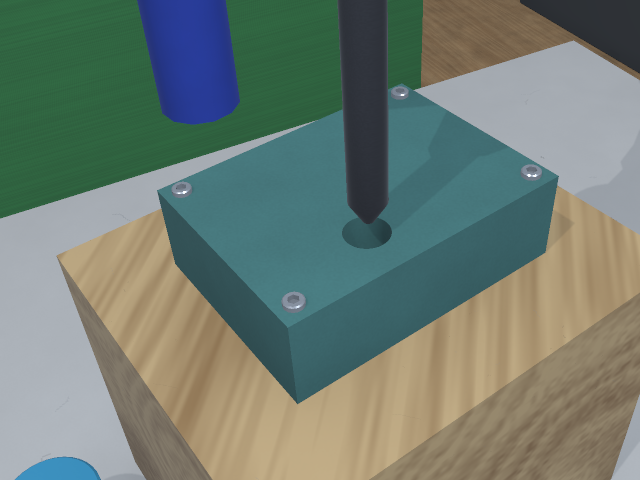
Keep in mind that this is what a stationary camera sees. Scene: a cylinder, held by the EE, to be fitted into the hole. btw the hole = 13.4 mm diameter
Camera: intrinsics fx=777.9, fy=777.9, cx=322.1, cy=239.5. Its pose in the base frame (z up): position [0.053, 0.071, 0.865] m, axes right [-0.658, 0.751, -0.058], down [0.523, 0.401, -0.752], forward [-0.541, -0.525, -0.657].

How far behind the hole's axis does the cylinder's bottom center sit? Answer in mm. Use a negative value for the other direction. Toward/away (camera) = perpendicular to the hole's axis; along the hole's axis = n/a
0.6

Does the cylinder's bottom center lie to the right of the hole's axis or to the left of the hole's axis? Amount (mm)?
0.5 mm right

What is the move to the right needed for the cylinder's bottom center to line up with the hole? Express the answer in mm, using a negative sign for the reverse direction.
-0.5

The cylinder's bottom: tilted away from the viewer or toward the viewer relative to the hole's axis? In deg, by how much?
1° toward

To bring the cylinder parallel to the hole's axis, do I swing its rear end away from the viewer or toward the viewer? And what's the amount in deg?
1° toward

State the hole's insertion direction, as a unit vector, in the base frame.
[0.00, 0.00, -1.00]

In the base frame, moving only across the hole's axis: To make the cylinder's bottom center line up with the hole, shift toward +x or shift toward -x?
+x

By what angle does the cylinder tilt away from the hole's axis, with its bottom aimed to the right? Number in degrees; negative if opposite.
0

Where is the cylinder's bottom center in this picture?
(368, 219)

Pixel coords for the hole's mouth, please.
(366, 232)

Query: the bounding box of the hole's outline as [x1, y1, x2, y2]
[342, 216, 391, 248]

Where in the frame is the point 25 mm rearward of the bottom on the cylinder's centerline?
(366, 140)

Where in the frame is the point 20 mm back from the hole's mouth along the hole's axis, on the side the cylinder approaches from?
(365, 171)

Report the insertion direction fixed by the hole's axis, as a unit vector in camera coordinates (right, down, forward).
[0.06, 0.75, 0.66]

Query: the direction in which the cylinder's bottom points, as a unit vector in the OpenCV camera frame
[0.06, 0.76, 0.64]

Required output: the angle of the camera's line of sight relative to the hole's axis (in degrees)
49

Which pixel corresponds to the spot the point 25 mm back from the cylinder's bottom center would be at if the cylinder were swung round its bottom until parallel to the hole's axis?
(366, 141)

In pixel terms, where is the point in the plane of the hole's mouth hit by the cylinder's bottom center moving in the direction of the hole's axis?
(368, 230)
